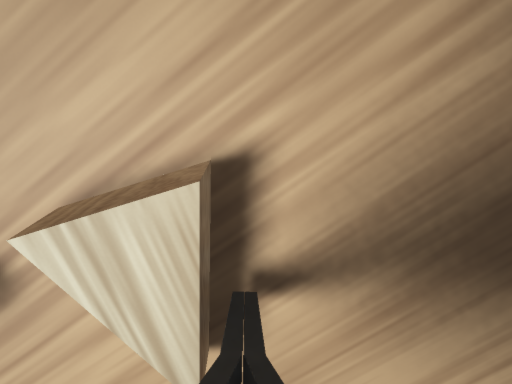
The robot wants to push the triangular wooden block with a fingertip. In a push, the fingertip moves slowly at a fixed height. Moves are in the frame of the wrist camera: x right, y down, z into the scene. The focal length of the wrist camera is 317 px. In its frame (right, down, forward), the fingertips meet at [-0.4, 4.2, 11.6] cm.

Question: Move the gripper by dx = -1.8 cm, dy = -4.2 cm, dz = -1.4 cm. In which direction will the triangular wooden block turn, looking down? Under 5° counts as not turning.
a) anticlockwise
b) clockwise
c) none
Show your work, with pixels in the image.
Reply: The push goes from [244, 305] to [186, 191].
In the image, it goes mostly up.
The center of mass is at [151, 265].
The push's line passes right of the center of mass.
Pushing up, right of the center of mass, turns it counterclockwise.
Answer: a
